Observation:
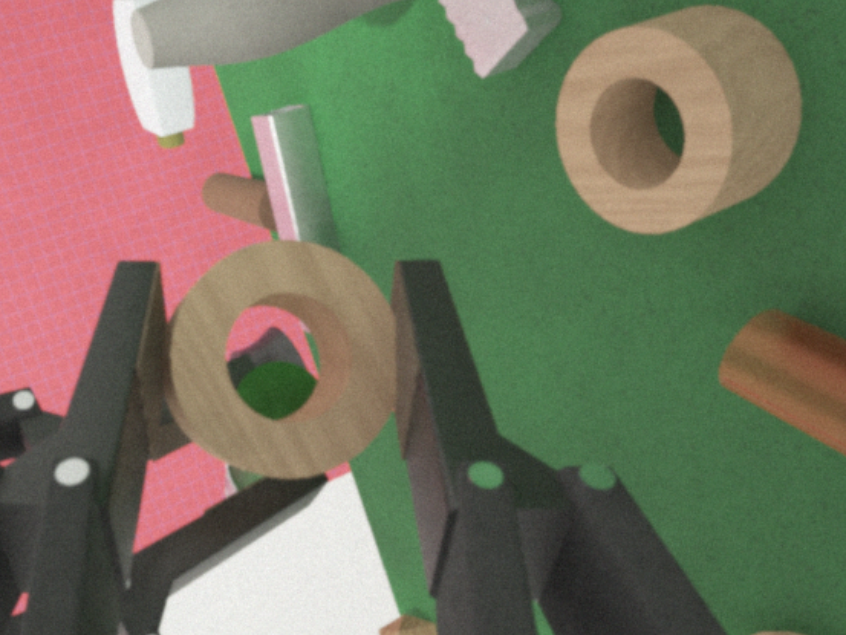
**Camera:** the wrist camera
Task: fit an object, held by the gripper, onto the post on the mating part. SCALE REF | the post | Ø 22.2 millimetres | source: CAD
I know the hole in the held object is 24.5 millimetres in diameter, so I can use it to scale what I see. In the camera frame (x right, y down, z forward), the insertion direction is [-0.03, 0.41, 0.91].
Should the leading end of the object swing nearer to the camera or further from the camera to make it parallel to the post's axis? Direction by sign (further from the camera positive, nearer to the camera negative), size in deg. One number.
-17
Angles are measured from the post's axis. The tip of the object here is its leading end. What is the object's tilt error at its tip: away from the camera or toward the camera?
The tip is off by 17° away from the camera.
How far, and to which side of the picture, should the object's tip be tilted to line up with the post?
13° to the right
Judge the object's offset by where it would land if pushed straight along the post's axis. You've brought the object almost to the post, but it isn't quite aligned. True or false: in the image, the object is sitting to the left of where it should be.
True
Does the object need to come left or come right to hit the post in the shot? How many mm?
Right, 5.1 mm
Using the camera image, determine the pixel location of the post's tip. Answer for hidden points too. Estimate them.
(281, 404)
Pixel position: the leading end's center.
(264, 364)
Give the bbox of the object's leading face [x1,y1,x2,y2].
[160, 260, 363, 469]
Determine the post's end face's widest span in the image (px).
93
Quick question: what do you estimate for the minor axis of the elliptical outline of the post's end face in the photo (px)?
87
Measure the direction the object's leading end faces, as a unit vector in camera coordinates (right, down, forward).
[-0.21, 0.09, 0.97]
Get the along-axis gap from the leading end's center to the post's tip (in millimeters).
23.3
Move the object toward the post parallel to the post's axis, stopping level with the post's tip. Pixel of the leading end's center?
(259, 400)
